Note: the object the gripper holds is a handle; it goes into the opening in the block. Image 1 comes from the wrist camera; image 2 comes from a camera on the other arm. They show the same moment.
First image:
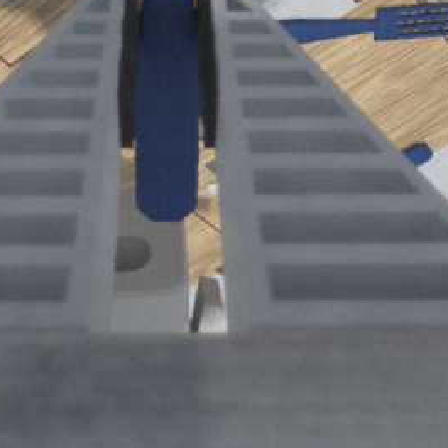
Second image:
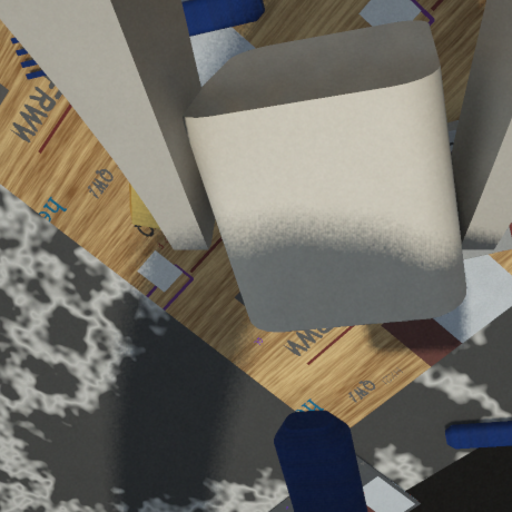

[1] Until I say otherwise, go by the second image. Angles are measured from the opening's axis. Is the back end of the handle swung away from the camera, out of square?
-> No
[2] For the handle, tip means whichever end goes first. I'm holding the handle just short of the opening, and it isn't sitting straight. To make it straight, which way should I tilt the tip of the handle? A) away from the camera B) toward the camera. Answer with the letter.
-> B
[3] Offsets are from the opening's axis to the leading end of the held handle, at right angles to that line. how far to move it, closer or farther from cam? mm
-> farther, 5.6 mm
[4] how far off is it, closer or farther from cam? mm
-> closer, 5.6 mm
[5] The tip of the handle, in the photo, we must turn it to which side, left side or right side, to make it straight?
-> left
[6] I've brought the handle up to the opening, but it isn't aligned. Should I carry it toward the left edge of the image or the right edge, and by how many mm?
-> The right edge, 15.4 mm
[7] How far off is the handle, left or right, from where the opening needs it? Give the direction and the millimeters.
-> 15.4 mm left
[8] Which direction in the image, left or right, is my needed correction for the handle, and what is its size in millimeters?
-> Right, 15.4 mm
